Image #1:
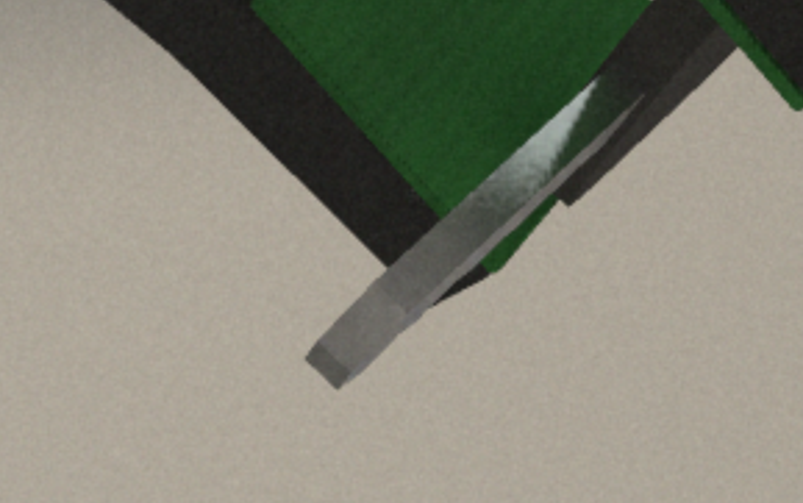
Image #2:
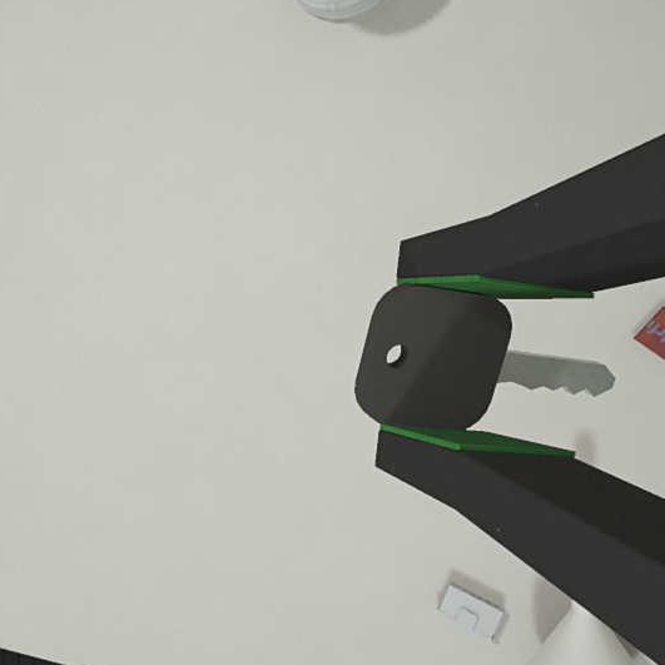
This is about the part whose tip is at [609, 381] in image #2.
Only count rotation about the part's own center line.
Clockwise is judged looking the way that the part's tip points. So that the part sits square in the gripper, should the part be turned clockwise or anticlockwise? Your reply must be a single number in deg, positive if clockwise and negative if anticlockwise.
-14

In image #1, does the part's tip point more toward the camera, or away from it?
Toward

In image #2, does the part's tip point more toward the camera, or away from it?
Away
